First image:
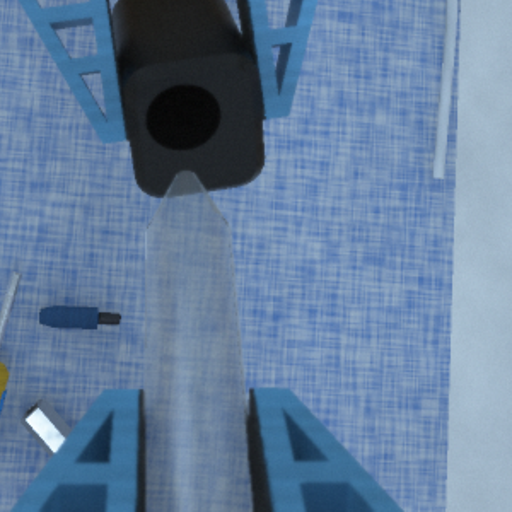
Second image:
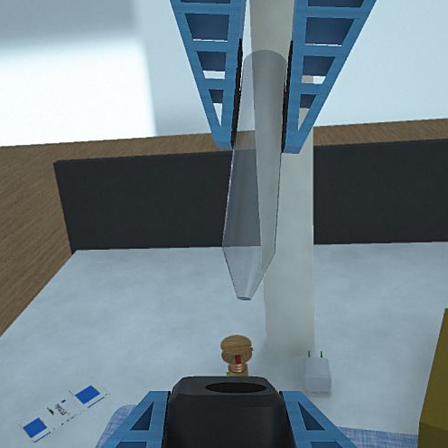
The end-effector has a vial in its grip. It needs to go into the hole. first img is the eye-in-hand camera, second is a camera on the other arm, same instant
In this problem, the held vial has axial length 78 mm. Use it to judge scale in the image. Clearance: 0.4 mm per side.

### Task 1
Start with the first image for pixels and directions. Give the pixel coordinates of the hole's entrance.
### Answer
x=183, y=117
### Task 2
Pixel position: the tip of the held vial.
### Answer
x=185, y=177
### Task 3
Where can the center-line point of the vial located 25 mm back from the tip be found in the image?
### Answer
x=190, y=295
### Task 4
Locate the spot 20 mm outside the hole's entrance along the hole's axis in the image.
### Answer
x=198, y=172
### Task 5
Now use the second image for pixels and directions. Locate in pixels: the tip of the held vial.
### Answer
x=244, y=298
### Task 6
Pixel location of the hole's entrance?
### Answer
x=235, y=387
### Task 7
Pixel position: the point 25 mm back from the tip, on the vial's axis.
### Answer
x=252, y=210
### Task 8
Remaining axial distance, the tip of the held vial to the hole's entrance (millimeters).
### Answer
21.6 mm
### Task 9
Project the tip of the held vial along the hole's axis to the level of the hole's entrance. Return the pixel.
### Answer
x=245, y=387
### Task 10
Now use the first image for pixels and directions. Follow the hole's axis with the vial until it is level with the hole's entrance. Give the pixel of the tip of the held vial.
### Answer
x=171, y=118
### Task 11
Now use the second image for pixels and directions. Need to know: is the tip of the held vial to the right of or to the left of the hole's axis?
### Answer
right
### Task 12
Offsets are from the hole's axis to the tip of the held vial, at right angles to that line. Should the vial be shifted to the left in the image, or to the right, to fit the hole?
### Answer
It should be shifted to the left.
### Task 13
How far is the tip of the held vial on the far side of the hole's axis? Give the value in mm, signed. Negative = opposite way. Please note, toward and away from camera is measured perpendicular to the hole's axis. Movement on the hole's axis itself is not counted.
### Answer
-0.2
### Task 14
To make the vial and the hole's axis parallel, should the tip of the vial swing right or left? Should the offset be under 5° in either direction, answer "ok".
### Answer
right
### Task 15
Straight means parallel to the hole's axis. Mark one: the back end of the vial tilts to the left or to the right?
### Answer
right
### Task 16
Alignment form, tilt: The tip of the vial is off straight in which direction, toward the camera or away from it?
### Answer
The tip is off straight by 13° toward the camera.
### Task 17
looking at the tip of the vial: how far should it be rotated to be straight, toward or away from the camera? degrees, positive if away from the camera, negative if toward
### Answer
+13°
